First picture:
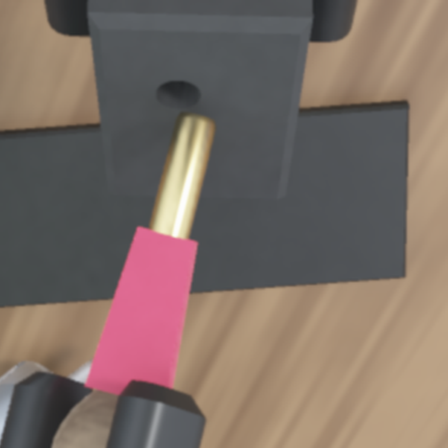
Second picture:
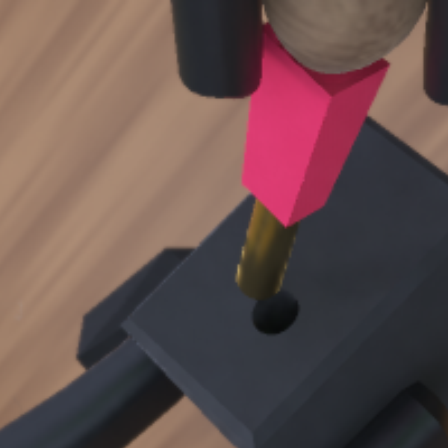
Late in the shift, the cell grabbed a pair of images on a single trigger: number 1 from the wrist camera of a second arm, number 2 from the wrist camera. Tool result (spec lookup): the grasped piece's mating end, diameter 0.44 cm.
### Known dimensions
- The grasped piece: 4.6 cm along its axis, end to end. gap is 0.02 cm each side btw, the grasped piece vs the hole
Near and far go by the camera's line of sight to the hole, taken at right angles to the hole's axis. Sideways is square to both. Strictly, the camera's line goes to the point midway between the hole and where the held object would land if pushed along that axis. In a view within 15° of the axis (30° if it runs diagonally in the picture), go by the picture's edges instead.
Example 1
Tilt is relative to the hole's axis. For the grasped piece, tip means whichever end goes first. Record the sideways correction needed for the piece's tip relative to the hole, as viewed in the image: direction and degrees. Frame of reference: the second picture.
Right, 31°

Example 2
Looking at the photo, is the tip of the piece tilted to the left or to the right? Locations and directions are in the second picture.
To the left.

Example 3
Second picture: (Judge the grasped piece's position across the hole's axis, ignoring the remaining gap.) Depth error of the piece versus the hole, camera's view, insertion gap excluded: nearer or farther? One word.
farther

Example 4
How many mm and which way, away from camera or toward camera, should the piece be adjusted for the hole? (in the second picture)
2.2 mm toward the camera.
